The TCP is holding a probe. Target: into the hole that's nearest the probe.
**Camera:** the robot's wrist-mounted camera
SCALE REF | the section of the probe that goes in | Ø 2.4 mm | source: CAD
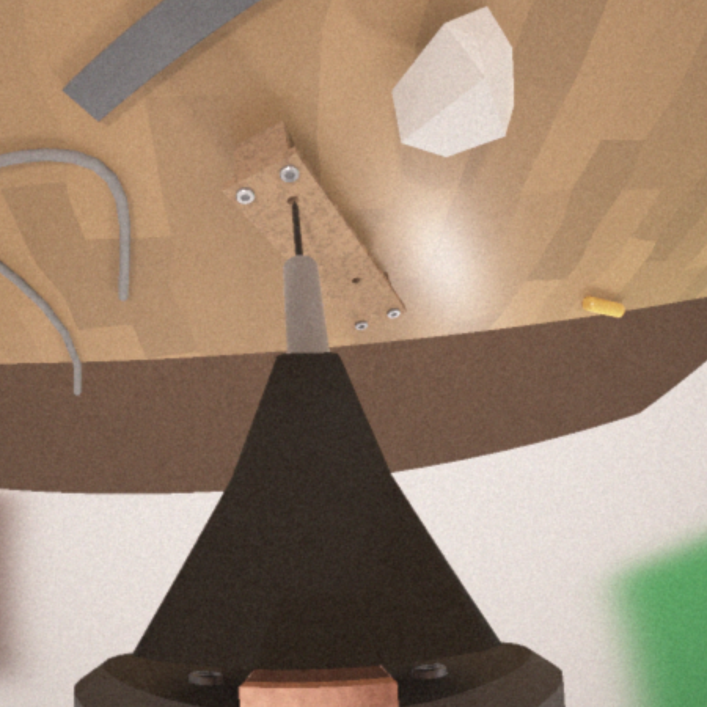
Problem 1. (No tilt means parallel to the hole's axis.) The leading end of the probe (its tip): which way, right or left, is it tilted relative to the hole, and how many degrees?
Right, 2°
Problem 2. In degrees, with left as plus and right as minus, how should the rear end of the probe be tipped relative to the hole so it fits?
-2°
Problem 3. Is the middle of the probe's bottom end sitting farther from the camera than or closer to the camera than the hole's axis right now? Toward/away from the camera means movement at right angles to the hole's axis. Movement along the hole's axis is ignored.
closer
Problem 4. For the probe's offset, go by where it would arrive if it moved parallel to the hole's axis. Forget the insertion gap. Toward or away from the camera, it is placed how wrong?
Too much toward the camera
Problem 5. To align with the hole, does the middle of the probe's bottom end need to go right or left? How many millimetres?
0 mm
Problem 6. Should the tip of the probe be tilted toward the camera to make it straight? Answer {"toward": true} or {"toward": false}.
{"toward": true}
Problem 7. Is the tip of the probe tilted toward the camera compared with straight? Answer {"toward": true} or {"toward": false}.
{"toward": false}
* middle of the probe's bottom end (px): [294, 201]
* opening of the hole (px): [293, 200]
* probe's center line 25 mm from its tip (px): [298, 245]
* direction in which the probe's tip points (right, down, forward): [-0.08, -0.62, 0.78]
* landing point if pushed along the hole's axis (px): [293, 196]
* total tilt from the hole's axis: 13 deg
